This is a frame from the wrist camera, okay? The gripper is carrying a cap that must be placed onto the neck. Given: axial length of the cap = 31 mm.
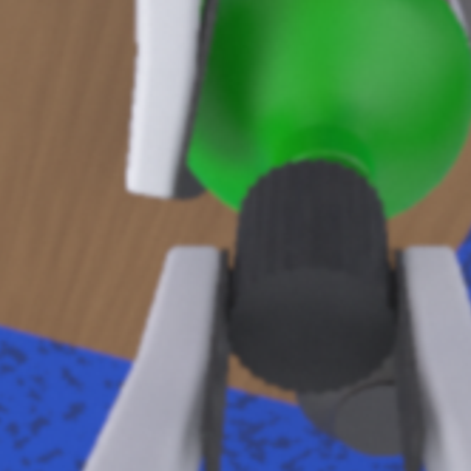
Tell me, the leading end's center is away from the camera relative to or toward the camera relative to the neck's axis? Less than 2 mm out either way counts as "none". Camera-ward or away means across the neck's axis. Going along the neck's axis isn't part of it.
none
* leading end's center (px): [311, 221]
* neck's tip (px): [323, 198]
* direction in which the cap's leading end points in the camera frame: [0.01, -0.63, 0.77]
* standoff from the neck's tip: 8.8 mm
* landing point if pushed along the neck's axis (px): [311, 194]
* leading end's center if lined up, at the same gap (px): [323, 224]
